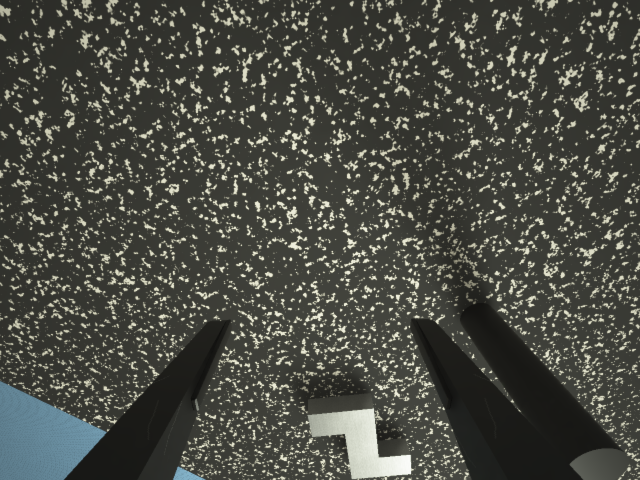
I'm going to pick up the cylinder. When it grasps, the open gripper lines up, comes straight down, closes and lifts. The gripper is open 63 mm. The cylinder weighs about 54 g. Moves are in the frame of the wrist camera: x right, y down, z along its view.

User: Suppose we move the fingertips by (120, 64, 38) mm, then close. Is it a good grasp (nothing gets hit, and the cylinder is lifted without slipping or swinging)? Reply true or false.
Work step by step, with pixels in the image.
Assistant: Open fingertips: (506, 437) and (638, 436)
Their height above the table: 95 mm
Way in: clear.
The fingers overlap it by 14 mm from their tips.
Width at the pads: 25 mm
Once gripped, the pads press on it head-on.
Weight: about 54 g
Center of mass: (520, 372), 1 mm horizontally from the middle of where it's gripped
The pads can hold that.
Answer: true

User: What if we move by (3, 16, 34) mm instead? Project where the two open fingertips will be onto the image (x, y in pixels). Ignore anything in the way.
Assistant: (258, 338) and (394, 338)

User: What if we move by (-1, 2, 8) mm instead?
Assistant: (234, 324) and (401, 324)

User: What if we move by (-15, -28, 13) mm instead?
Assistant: (202, 244) and (361, 243)

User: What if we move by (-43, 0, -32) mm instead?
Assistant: (23, 359) and (276, 358)

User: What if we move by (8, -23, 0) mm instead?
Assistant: (255, 259) and (434, 258)

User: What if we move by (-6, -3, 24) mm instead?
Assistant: (234, 302) and (380, 301)

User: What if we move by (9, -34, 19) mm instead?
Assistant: (266, 229) and (417, 228)
